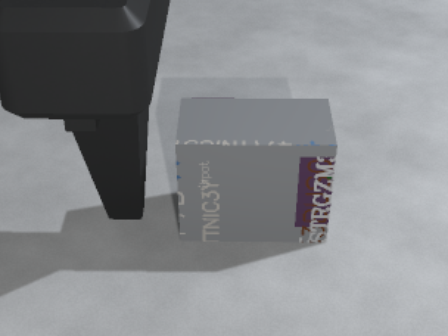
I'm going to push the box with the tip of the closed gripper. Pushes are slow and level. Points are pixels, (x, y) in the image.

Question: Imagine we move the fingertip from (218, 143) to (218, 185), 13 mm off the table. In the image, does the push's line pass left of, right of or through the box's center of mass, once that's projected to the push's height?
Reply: Left of it

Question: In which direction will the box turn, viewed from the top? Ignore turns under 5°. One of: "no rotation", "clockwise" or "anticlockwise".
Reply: anticlockwise
